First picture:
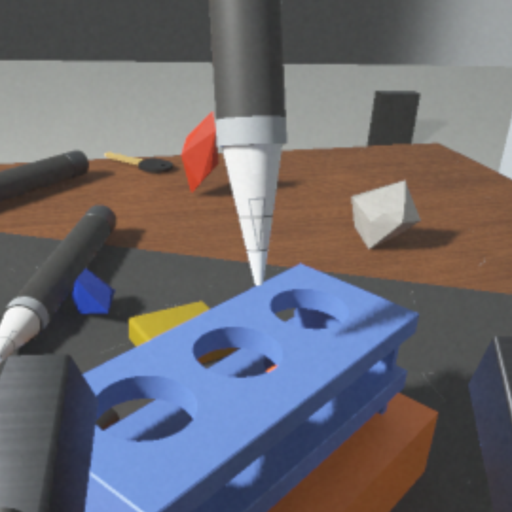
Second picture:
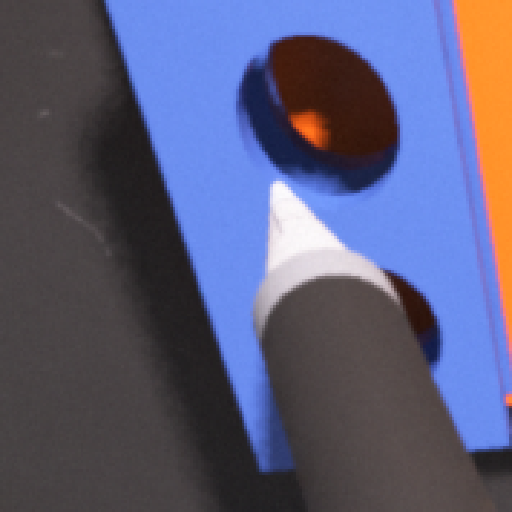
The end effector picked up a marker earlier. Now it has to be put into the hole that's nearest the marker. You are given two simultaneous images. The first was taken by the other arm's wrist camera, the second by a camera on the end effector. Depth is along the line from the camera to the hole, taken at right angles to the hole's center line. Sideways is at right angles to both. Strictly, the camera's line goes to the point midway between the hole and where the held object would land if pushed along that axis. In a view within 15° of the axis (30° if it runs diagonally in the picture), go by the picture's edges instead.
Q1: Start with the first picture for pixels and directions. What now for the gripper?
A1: Tilt the marker's back end 8° right and 19° towards the camera, pivoting on its leading end. Shift the marker 4 mm left. Then guide it straight in.
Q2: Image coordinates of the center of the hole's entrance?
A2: [238, 350]
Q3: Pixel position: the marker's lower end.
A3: [259, 285]
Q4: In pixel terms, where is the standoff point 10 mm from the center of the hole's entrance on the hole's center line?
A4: [240, 318]
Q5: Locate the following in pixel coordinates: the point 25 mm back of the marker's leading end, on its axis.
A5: [254, 186]
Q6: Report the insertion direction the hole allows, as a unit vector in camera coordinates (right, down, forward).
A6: [-0.10, 0.90, 0.43]
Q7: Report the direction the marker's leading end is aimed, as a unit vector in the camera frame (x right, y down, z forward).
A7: [0.04, 0.99, 0.12]
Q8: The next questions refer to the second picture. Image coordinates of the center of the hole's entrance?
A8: [318, 125]
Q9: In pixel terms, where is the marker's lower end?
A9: [278, 189]
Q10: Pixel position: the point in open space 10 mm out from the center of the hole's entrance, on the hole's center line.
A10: [307, 145]
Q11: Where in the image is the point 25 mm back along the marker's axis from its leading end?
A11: [311, 276]
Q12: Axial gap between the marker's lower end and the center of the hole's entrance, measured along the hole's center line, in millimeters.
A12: 20 mm
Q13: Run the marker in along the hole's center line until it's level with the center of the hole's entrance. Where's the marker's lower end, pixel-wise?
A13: [303, 147]
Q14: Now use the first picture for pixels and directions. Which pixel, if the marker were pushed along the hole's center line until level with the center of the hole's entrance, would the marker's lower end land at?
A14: [253, 351]
